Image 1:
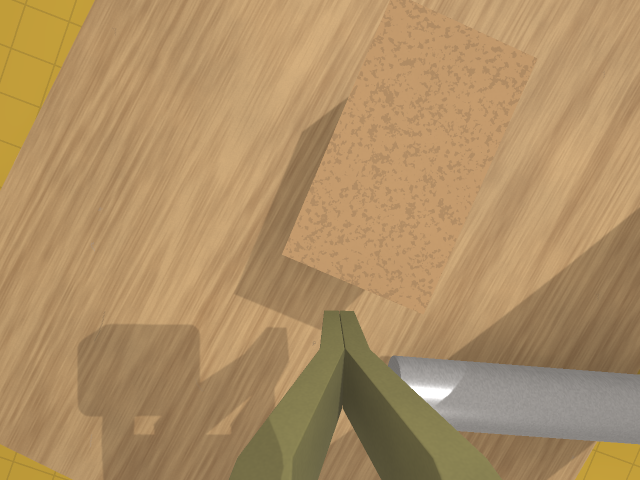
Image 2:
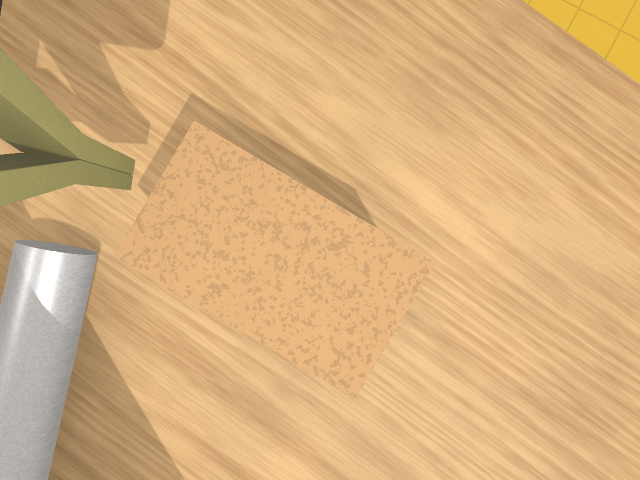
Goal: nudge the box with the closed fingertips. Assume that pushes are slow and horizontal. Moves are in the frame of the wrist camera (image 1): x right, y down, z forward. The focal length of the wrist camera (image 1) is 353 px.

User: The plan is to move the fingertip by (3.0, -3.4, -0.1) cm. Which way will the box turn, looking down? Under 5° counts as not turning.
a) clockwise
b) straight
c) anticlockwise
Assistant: c

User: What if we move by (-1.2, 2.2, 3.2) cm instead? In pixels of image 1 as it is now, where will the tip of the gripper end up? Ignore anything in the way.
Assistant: (308, 366)

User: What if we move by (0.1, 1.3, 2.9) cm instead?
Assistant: (336, 347)
